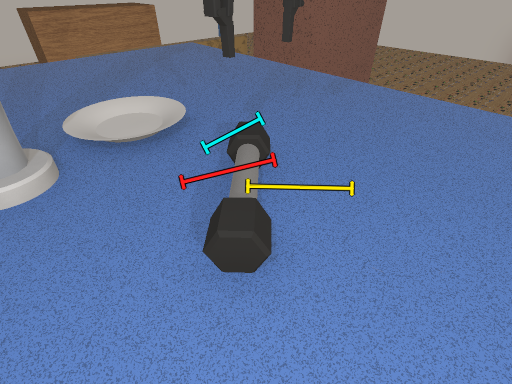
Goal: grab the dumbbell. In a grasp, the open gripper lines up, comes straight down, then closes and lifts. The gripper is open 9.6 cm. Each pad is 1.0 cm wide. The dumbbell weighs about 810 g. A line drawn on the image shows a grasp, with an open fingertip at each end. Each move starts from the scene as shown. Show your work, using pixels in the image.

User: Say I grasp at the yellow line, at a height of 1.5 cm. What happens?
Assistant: Open fingertips: [247, 186] and [351, 188]
Way in: a finger hits the dumbbell at [245, 168].
Answer: A finger hits the dumbbell on the way in.

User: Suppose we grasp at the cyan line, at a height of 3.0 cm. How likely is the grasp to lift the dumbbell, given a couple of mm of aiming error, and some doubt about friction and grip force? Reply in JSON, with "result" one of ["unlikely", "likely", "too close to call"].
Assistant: Open fingertips: [205, 147] and [260, 118]
Way in: clear.
The fingers overlap it by 1.1 cm from their tips.
They meet a corner or a slope.
That's too steep for friction to hold.
Answer: {"result": "unlikely"}
